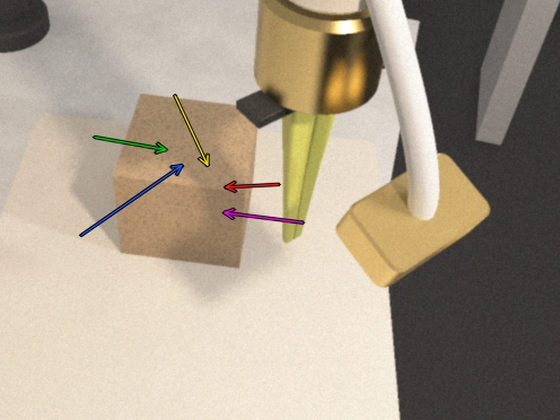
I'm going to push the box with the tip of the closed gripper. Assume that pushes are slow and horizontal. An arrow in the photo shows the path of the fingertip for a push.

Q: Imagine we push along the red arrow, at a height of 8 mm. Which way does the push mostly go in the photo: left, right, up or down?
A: left

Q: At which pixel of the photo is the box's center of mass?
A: (189, 180)

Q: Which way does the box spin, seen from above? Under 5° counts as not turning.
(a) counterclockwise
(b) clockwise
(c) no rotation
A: a
